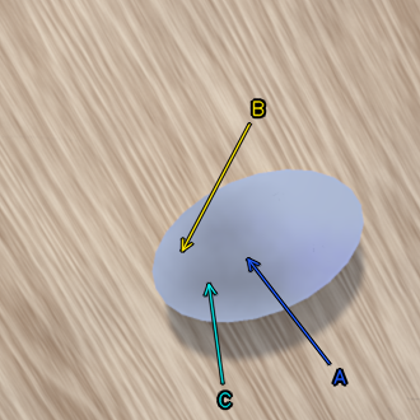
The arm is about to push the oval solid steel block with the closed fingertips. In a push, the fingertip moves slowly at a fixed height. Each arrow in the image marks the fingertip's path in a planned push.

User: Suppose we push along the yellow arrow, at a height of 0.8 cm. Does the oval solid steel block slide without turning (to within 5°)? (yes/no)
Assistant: no

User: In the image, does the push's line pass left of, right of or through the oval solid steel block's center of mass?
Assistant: Left of it

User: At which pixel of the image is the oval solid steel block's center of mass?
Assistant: (255, 246)

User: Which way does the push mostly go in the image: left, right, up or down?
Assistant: down

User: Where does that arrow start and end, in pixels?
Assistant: From (249, 123) to (182, 250)
